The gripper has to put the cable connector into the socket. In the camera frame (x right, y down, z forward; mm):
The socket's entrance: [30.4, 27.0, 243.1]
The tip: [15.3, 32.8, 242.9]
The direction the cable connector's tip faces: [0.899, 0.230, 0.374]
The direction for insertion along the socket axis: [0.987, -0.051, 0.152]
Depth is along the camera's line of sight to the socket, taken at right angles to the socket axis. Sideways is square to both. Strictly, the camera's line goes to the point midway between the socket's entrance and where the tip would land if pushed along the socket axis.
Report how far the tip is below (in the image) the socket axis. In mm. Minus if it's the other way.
4.8
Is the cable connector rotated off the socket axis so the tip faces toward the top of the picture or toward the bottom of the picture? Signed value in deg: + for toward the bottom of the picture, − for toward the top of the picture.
14
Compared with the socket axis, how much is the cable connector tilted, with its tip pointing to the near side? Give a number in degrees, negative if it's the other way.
-16
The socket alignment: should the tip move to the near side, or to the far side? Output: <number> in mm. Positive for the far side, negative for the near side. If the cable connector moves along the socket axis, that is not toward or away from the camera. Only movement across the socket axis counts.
-2.8
